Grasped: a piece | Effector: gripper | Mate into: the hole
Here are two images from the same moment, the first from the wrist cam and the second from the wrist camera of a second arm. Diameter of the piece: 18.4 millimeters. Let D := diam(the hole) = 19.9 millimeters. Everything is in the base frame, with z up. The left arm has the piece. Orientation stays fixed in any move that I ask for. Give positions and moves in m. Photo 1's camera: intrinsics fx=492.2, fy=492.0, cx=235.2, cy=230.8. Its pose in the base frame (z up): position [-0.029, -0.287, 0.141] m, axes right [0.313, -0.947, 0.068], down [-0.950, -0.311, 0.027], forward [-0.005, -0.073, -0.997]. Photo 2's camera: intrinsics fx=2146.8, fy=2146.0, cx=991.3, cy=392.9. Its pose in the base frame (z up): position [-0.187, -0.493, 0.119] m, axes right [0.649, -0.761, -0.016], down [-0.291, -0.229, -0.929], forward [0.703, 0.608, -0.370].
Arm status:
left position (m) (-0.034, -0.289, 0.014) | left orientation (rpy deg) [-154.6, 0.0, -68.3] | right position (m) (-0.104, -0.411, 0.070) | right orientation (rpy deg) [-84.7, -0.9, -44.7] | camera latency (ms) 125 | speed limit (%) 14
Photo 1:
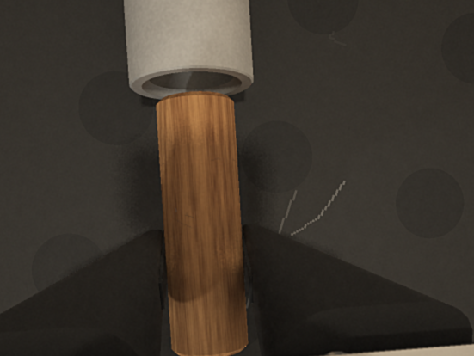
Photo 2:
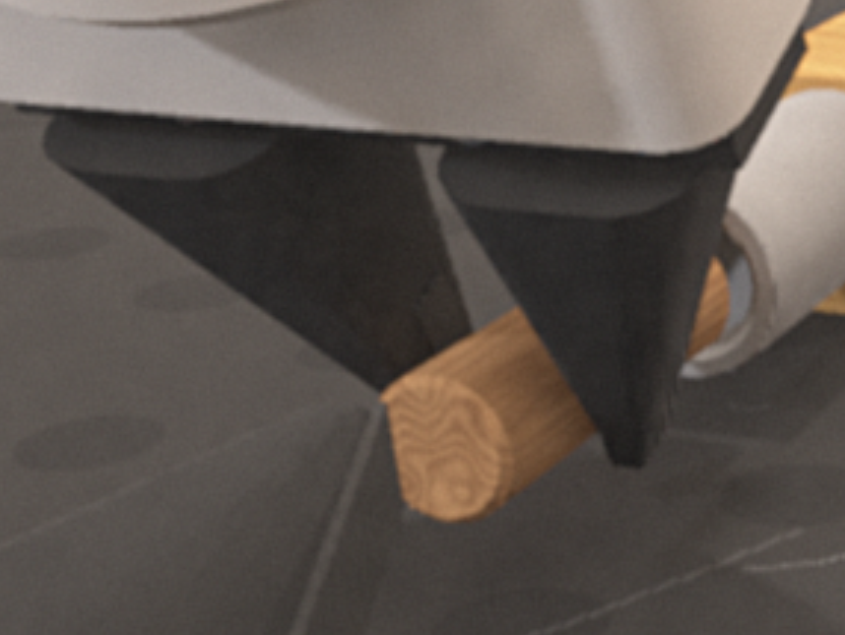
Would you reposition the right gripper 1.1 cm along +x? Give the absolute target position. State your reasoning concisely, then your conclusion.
Now at (-0.104, -0.411, 0.070)
Move by (0.011, 0.000, 0.000)
x: -0.104 + 0.011 = -0.093
y: -0.411 + 0.000 = -0.411
z: 0.070 + 0.000 = 0.070
So: (-0.093, -0.411, 0.070)
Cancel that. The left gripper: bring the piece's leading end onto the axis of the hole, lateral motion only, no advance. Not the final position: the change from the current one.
(0.000, 0.000, 0.000)
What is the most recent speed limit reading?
14%
